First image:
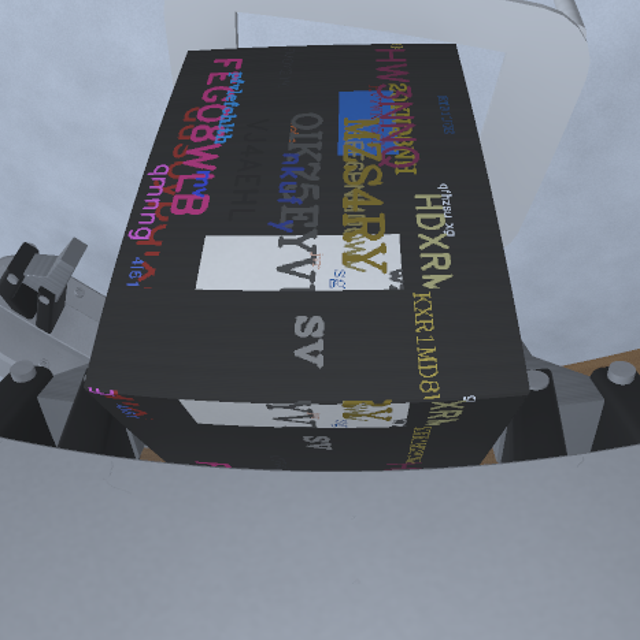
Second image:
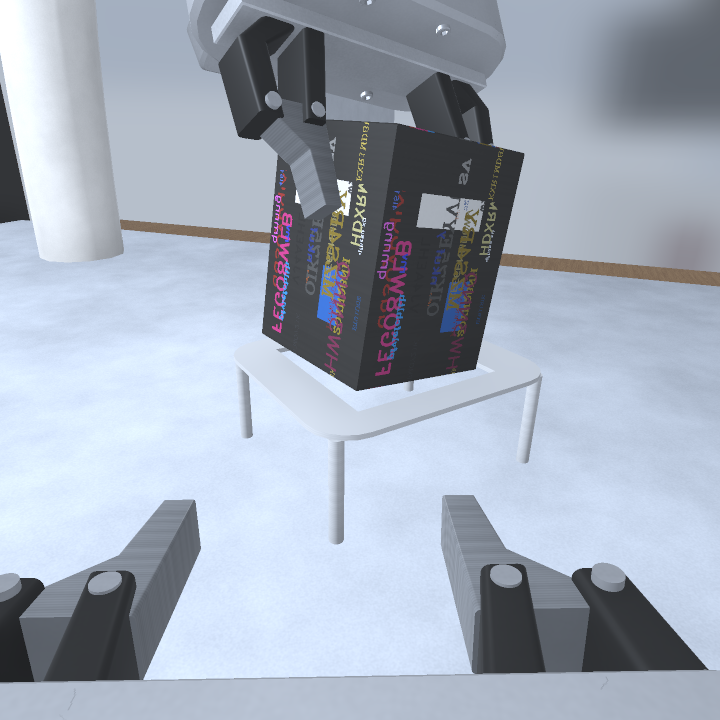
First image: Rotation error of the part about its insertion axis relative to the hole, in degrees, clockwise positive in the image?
-6
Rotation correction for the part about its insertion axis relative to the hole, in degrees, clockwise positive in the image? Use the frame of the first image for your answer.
+6
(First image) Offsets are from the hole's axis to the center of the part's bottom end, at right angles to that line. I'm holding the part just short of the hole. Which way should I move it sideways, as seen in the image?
Right.
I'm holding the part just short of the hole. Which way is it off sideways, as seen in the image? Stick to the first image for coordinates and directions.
Left.
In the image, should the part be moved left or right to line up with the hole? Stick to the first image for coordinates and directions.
Right
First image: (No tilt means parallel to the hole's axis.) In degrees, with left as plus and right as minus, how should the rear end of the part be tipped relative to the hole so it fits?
+8°
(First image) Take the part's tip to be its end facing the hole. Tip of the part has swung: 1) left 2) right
1
